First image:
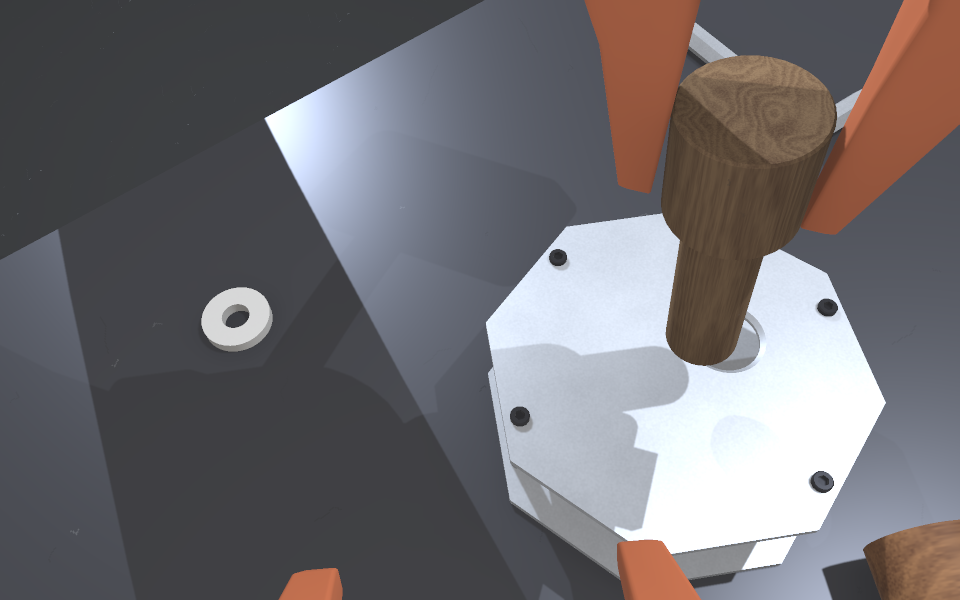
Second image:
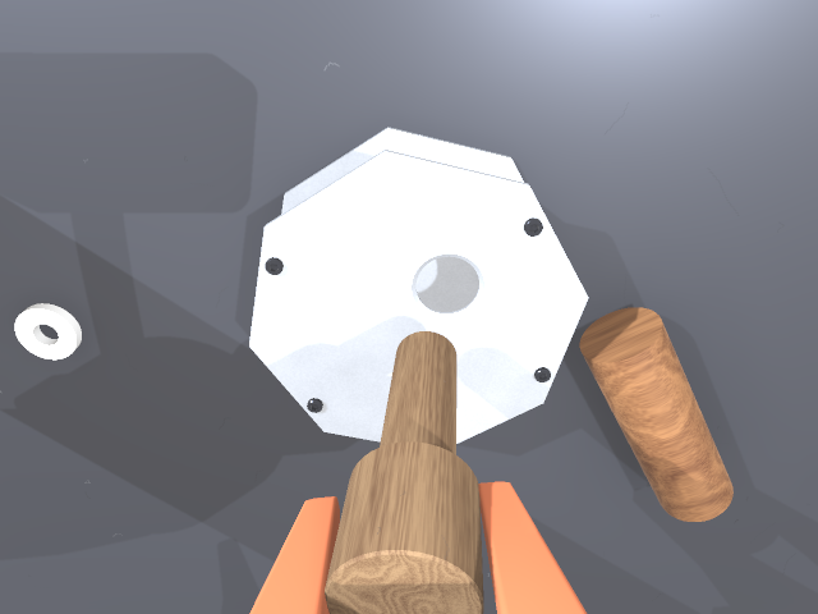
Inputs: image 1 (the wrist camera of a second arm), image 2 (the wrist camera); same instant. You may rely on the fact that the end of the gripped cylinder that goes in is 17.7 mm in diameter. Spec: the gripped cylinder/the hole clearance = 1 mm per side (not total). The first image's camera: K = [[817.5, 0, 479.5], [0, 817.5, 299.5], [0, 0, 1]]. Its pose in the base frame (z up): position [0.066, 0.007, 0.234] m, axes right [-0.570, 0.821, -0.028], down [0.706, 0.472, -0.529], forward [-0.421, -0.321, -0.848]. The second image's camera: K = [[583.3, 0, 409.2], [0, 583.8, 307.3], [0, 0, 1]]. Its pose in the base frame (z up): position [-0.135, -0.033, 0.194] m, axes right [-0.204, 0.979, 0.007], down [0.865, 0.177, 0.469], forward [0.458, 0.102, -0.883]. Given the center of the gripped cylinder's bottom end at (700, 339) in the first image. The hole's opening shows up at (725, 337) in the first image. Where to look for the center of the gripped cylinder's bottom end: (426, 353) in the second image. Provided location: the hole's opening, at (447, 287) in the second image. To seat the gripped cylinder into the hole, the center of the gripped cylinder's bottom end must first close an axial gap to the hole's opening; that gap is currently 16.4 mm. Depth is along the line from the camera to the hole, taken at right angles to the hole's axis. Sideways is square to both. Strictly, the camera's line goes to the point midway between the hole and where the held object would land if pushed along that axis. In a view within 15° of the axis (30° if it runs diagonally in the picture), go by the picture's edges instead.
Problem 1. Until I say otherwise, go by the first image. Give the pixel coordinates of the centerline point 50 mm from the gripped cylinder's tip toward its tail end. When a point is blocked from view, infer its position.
(728, 215)

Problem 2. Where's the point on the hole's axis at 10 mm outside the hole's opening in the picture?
(733, 318)

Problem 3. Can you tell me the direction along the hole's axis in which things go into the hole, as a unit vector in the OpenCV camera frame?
[0.03, 0.53, 0.85]

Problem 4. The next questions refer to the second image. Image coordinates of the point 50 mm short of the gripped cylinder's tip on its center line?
(415, 479)

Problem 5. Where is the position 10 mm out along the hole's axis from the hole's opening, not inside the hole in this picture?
(450, 302)

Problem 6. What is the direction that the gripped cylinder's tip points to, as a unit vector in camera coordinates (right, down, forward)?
[0.08, -0.48, 0.88]

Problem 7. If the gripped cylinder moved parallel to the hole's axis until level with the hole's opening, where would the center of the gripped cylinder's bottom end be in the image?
(425, 325)

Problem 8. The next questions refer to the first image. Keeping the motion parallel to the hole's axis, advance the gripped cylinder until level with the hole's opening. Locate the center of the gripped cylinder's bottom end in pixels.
(688, 368)

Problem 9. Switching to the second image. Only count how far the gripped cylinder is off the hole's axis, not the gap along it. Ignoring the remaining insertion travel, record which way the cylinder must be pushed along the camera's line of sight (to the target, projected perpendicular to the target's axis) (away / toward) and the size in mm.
Toward, 12.5 mm

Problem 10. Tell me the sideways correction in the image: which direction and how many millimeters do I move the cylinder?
Right, 8.3 mm

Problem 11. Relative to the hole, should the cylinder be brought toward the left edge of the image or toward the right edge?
It should be brought toward the right edge.

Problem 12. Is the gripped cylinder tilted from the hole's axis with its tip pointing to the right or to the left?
right
